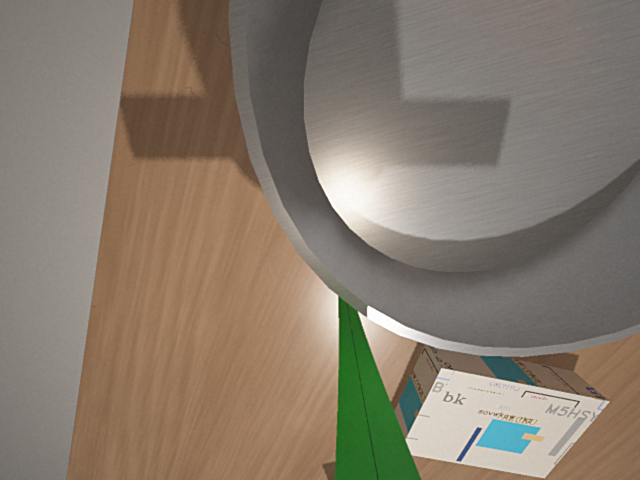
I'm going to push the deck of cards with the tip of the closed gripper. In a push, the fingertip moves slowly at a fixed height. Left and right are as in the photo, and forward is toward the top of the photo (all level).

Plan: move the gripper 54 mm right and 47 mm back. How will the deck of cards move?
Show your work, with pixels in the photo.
The push goes from (345, 297) to (443, 376).
In the photo, it goes mostly right.
The center of mass is at (486, 411). Projected to the push's height, it's at (483, 405).
The push's line passes through the center of mass.
Pushing right, through the center of mass, slides it with almost no turn.
Answer: It slides along with almost no turn.

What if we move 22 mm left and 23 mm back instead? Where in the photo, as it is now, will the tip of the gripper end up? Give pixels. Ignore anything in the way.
(299, 337)
